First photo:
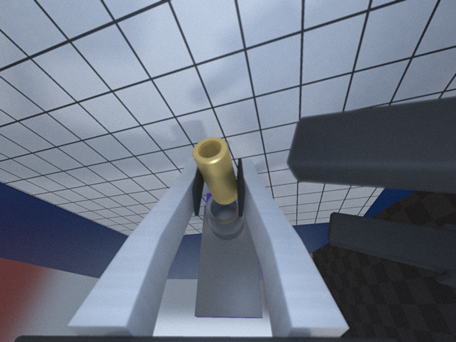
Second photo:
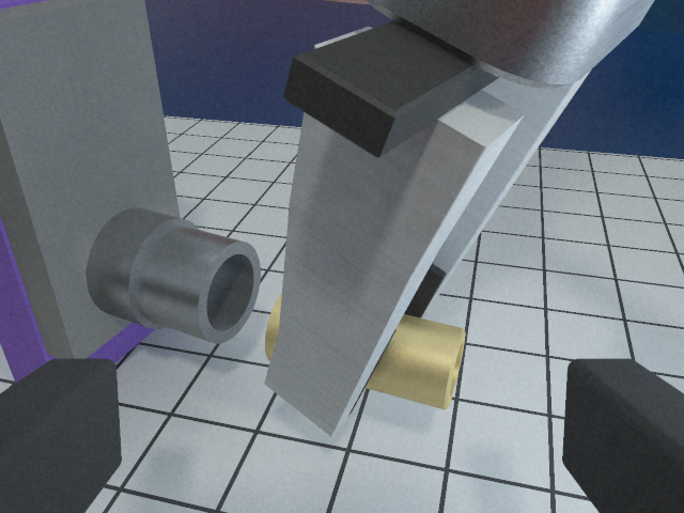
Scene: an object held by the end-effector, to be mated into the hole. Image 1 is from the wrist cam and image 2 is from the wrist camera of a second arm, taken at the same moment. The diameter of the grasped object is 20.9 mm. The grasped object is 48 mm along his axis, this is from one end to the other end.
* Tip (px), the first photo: [225, 192]
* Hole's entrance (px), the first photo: [223, 206]
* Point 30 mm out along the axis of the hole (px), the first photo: [219, 188]
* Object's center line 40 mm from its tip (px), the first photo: [213, 158]
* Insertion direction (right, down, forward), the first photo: [0.08, 0.59, 0.81]
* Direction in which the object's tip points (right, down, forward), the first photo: [0.18, 0.60, 0.78]
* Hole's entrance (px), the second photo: [231, 292]
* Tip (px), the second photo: [282, 324]
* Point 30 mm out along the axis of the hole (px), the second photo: [323, 320]
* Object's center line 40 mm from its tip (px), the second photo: [424, 361]
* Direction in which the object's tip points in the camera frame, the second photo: [-0.94, -0.20, 0.29]
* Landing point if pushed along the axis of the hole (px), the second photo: [226, 307]
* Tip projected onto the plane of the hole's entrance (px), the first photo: [227, 203]

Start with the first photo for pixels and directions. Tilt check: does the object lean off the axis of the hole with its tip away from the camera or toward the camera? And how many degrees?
Toward, 3°

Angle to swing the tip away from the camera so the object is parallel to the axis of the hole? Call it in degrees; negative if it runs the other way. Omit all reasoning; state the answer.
3

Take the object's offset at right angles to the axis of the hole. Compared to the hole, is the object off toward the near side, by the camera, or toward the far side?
Toward the far side, 2.4 mm.

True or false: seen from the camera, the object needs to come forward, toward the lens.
True

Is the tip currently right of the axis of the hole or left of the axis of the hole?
Right

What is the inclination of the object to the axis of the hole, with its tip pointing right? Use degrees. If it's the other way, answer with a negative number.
6

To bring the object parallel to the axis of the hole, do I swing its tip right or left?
Left

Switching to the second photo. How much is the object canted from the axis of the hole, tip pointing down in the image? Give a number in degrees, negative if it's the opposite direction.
3
